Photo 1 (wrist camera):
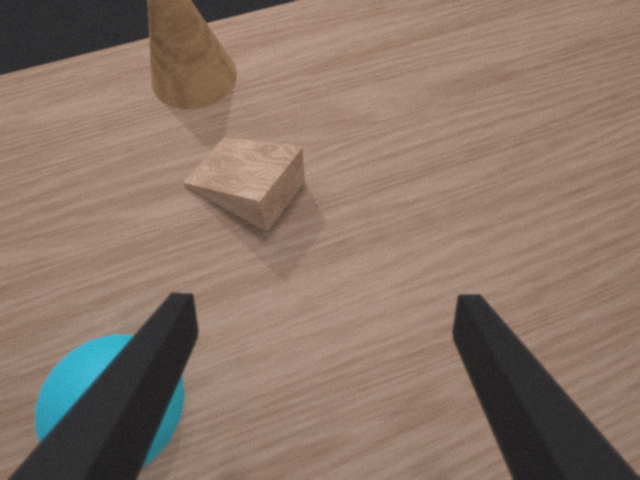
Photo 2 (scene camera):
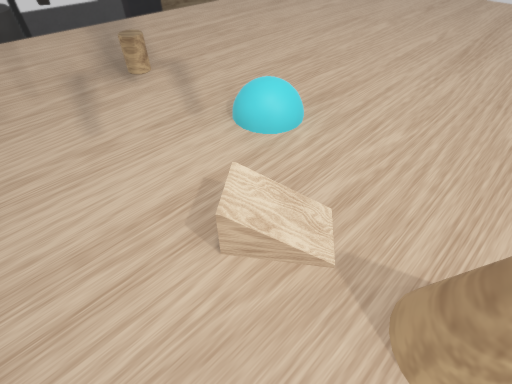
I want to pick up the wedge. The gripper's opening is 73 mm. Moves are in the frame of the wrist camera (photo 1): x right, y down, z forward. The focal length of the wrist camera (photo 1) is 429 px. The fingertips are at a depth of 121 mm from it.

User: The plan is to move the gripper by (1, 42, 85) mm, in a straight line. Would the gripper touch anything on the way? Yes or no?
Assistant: No
